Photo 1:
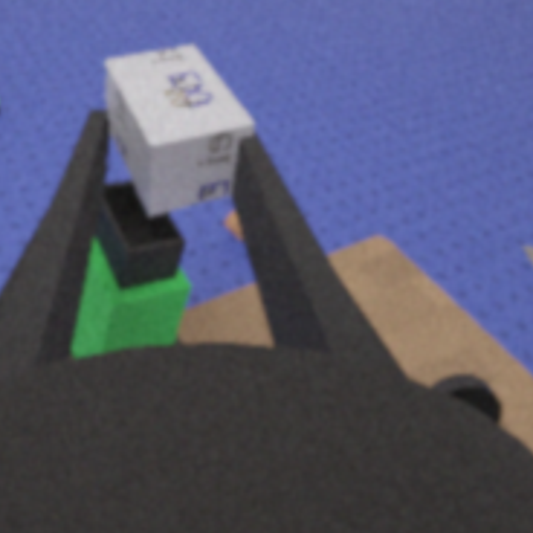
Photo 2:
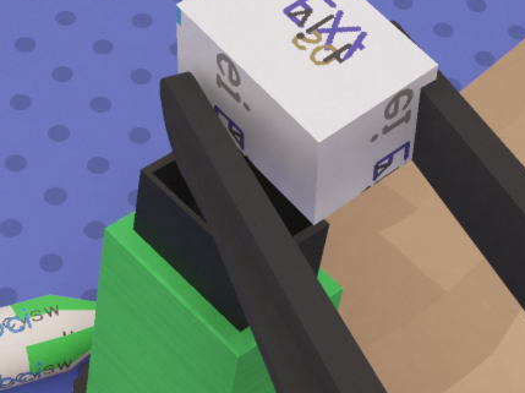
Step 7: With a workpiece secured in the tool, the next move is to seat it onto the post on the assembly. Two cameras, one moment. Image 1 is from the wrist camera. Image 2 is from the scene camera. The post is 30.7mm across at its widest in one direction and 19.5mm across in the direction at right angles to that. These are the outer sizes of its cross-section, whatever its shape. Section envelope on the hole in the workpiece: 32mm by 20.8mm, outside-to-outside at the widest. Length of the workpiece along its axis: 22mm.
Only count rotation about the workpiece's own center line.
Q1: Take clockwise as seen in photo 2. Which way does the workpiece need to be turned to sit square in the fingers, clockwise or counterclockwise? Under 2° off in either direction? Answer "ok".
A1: clockwise
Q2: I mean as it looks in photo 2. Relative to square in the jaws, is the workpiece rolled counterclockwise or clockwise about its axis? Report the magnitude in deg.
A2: 20.4° counterclockwise
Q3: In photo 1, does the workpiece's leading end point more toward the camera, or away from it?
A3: away
